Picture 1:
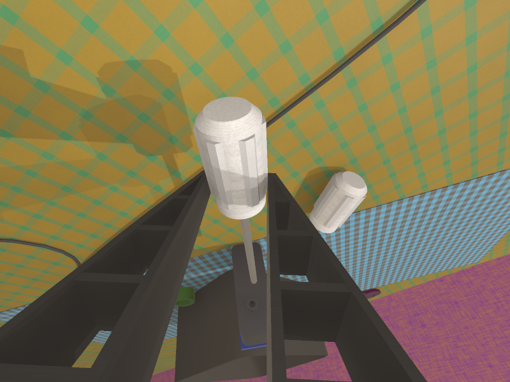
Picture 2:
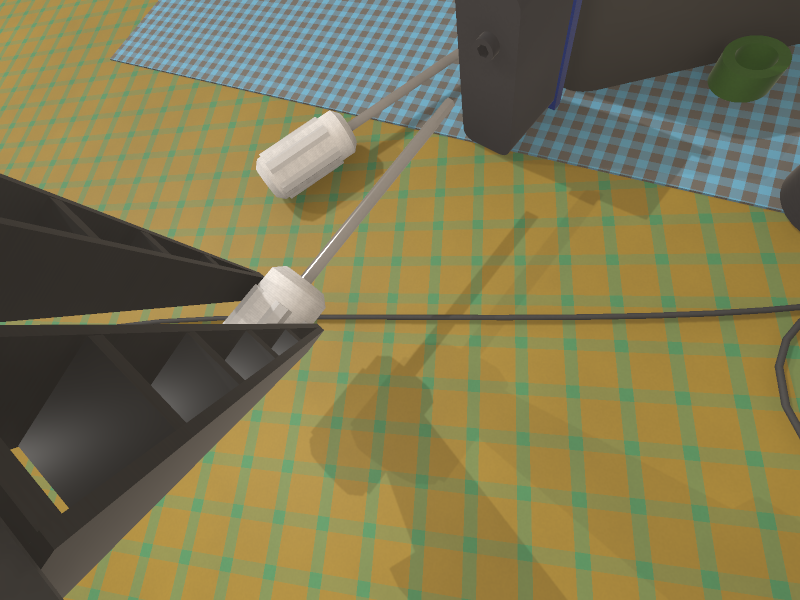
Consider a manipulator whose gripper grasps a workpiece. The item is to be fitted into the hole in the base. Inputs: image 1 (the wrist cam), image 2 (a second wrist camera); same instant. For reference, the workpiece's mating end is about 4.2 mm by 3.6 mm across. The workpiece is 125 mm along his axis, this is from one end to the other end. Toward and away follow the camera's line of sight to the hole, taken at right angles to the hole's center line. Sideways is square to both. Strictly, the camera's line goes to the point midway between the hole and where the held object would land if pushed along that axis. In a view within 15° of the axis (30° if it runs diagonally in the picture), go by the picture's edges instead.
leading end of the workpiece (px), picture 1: (254, 281)
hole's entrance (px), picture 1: (252, 304)
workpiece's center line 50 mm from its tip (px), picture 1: (247, 240)
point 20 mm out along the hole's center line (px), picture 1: (251, 293)
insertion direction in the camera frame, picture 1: [0.02, 0.67, 0.75]
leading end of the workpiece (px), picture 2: (450, 102)
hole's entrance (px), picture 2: (482, 51)
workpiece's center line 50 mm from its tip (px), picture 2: (362, 210)
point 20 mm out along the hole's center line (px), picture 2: (445, 92)
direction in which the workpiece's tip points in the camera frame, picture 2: [0.60, -0.79, 0.14]
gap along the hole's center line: 0.0148 m
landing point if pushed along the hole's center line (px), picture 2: (476, 73)
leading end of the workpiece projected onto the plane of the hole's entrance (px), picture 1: (254, 289)

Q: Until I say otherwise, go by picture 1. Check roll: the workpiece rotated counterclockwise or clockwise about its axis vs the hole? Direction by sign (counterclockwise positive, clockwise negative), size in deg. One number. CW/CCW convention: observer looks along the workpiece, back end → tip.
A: -11

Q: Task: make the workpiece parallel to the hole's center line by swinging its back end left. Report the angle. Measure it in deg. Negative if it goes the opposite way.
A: -3

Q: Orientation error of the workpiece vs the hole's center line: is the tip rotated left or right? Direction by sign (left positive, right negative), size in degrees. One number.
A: -3

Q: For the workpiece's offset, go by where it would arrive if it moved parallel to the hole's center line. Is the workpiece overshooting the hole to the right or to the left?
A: right

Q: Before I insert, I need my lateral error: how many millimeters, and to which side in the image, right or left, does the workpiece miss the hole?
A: 2.0 mm, right

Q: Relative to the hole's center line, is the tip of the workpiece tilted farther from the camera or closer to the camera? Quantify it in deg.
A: closer, 1°

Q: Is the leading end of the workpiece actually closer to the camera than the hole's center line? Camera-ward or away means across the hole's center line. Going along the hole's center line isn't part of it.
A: no

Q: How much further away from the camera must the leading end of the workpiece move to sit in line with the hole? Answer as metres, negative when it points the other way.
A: -0.0099
